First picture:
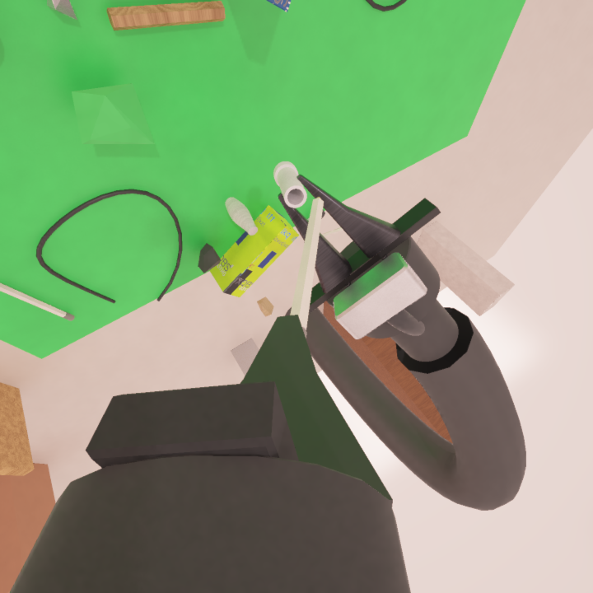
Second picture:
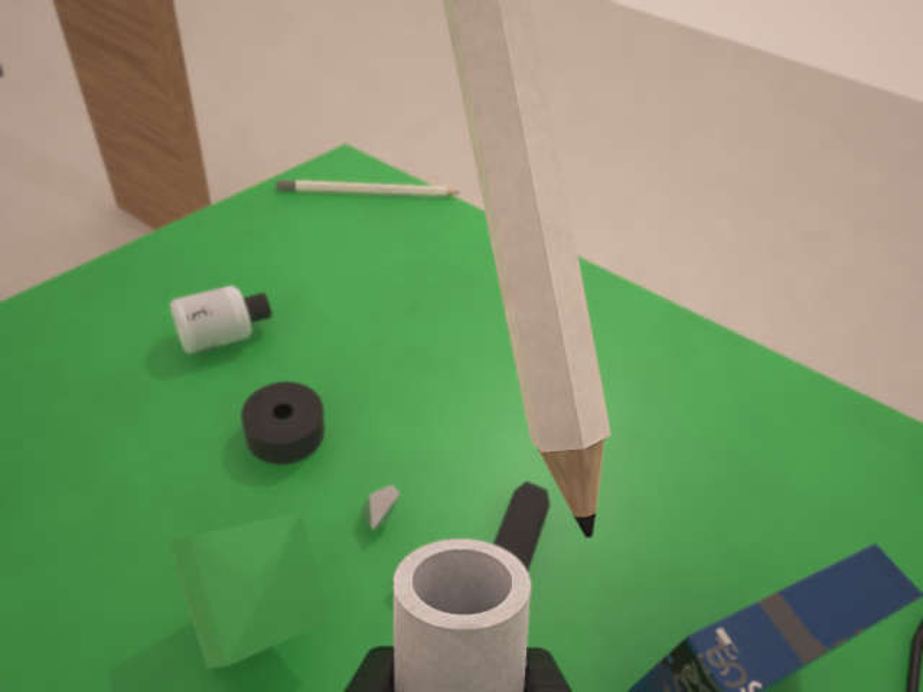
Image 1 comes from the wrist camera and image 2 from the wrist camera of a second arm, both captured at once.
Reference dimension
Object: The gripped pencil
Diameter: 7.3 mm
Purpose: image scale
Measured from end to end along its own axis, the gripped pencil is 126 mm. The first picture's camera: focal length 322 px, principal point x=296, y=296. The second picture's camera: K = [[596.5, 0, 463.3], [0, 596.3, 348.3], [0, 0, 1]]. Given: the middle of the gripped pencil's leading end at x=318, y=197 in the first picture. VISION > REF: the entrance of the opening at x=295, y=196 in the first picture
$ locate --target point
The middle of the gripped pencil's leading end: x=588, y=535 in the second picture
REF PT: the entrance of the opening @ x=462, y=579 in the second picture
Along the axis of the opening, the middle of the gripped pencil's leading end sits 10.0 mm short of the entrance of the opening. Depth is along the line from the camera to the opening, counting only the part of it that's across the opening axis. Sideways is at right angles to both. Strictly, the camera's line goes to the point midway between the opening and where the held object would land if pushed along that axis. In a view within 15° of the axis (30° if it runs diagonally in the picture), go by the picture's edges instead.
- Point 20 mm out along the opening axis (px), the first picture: x=301, y=209
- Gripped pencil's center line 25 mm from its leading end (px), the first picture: x=315, y=215
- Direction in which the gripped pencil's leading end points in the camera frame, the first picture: [0.12, -0.64, 0.76]
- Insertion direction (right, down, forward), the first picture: [-0.17, -0.61, 0.77]
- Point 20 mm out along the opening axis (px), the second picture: x=467, y=403
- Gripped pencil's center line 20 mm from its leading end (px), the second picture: x=547, y=321
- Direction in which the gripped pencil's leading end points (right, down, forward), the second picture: [0.20, 0.97, 0.11]
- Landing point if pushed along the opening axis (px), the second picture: x=579, y=625
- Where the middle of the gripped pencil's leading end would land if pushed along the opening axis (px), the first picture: x=315, y=191

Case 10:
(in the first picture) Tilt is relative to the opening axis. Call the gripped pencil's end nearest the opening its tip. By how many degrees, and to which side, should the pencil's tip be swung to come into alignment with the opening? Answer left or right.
15 degrees, left
